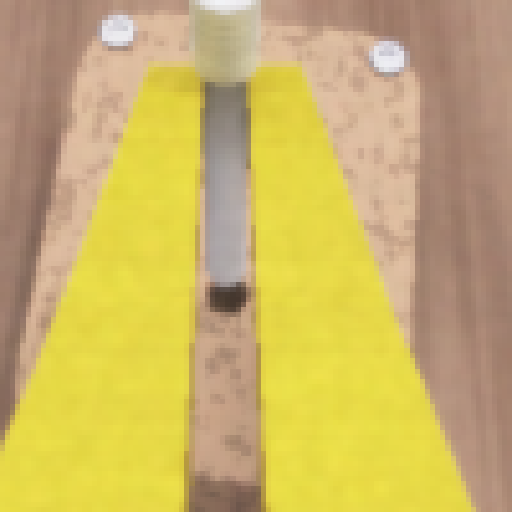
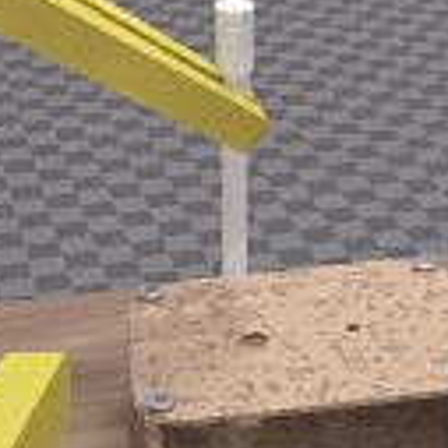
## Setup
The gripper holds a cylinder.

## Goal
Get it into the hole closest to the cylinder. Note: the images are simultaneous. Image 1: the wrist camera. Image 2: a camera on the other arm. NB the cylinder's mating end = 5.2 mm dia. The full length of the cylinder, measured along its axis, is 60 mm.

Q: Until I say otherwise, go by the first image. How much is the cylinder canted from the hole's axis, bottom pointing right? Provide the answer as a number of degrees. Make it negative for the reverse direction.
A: 0.0
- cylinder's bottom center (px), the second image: (234, 279)
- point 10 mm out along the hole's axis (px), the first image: (227, 263)
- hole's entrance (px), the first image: (227, 294)
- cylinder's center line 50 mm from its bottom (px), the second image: (234, 52)

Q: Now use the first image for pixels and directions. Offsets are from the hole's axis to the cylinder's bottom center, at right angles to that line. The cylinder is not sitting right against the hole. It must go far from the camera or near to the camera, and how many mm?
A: Far from the camera, by 3 mm.

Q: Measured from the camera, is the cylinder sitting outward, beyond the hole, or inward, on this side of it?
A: Inward
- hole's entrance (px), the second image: (252, 339)
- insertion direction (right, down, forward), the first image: [0.00, 0.62, 0.78]
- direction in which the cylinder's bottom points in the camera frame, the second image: [-0.04, 0.90, 0.43]
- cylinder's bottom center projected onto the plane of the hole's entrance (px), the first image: (225, 314)
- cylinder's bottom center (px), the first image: (225, 267)

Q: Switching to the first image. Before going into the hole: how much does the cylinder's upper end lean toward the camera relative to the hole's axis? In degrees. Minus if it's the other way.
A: -3.7

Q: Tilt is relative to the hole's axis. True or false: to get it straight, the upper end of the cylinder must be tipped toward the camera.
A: True
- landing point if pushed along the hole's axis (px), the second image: (238, 340)
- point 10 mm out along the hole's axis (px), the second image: (249, 298)
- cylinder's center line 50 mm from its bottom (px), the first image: (225, 38)

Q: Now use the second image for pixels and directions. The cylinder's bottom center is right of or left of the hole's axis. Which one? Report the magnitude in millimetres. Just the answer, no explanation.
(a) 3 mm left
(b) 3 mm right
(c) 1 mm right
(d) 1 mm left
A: a

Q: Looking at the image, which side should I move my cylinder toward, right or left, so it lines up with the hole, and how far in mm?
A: Right, 3 mm
